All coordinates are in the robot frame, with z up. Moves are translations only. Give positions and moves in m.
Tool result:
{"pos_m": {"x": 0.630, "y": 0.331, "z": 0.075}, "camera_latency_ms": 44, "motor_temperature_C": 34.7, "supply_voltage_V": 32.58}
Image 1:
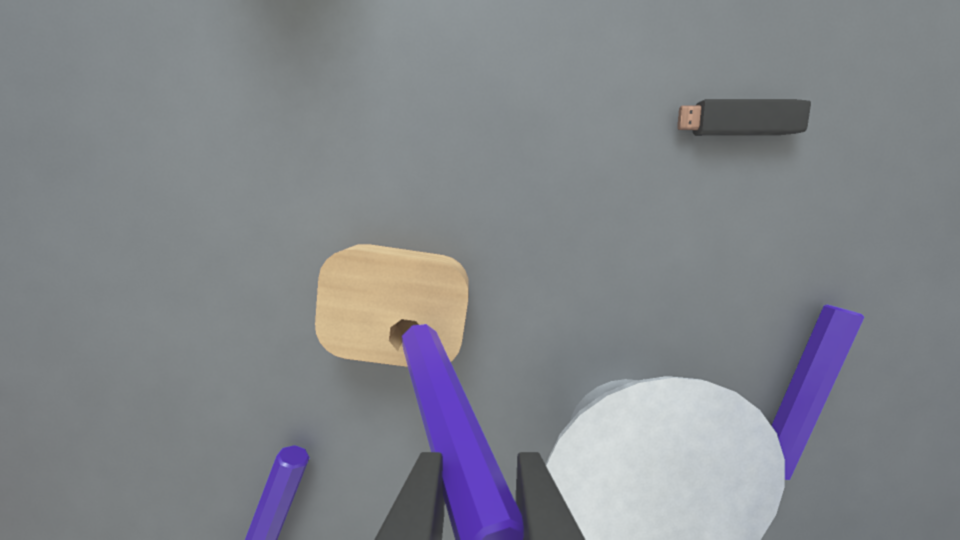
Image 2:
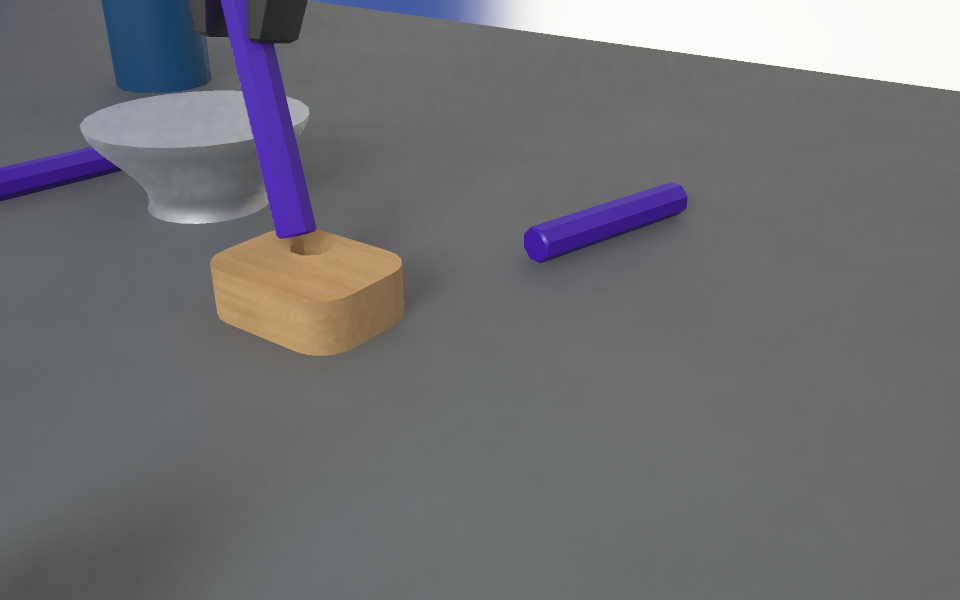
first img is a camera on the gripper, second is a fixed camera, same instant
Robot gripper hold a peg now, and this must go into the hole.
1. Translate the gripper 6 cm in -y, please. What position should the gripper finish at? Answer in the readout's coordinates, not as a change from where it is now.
{"x": 0.630, "y": 0.271, "z": 0.075}
